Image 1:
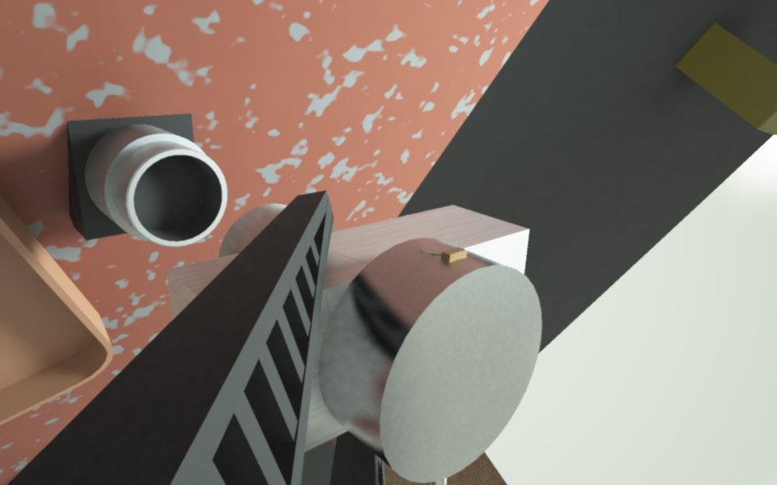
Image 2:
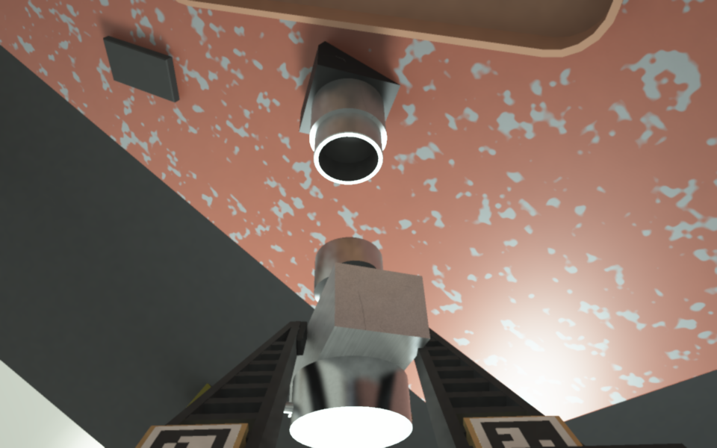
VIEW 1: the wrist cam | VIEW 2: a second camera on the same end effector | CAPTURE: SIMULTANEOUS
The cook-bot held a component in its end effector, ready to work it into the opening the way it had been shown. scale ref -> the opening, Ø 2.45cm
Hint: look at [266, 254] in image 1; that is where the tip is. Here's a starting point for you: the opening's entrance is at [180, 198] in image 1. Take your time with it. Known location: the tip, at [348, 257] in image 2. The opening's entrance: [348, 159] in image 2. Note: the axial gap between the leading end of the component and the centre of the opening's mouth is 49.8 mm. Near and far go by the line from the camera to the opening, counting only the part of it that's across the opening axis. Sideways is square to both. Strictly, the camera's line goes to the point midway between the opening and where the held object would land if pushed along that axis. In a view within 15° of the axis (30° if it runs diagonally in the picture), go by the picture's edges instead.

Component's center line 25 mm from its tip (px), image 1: [334, 294]
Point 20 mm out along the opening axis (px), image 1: [210, 216]
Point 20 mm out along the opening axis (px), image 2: [348, 195]
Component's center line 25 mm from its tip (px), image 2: [349, 322]
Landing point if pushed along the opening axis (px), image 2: [347, 158]
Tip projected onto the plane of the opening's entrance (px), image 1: [177, 200]
